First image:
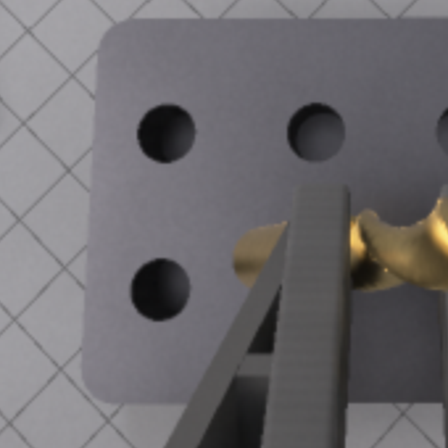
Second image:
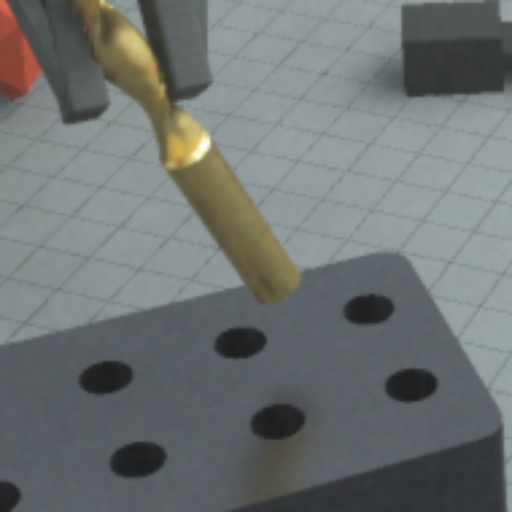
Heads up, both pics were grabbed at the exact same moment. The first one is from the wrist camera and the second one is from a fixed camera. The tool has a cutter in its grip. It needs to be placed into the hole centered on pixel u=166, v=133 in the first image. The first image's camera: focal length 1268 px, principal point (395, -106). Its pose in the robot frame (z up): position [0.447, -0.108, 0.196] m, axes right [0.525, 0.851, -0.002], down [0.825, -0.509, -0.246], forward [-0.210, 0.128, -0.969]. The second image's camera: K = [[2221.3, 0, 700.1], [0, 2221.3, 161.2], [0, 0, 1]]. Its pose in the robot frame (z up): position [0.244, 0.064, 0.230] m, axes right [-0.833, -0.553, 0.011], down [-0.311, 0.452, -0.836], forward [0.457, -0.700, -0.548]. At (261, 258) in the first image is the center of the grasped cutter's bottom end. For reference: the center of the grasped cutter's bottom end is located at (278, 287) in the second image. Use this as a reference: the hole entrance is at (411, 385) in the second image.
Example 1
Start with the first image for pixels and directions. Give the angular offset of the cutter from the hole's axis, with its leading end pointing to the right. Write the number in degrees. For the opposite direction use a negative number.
-21
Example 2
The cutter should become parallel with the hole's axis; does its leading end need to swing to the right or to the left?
Right
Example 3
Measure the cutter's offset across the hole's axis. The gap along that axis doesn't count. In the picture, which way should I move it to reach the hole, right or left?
left
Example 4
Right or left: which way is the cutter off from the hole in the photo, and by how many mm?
Right, 14.6 mm
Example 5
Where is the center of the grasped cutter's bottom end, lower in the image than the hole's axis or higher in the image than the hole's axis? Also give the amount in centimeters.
1.61 cm lower
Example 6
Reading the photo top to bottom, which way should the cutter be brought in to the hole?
Toward the top
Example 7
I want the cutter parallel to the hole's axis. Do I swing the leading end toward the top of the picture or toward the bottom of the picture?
Up
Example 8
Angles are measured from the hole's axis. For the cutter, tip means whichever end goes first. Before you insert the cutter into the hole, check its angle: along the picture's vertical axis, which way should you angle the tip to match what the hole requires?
Up
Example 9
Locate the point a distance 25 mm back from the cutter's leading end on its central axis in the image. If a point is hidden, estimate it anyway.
(324, 253)
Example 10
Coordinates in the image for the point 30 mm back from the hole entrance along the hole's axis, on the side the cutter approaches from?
(119, 116)
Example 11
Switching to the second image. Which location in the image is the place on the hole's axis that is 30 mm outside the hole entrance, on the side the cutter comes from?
(398, 219)
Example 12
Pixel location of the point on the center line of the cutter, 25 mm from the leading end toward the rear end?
(203, 176)
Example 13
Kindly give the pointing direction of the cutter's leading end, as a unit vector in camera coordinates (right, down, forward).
[0.30, 0.67, 0.68]
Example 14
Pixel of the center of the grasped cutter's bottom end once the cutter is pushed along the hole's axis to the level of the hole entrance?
(285, 348)
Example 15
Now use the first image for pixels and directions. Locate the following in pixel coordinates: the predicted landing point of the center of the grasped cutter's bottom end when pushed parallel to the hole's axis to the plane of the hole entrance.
(270, 256)
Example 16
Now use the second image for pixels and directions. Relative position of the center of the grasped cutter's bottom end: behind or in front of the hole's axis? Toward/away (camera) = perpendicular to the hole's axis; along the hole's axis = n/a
Behind
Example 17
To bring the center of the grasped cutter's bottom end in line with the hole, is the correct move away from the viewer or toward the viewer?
Toward
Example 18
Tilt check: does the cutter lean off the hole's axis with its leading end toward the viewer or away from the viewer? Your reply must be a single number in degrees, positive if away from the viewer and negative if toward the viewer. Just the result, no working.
+8
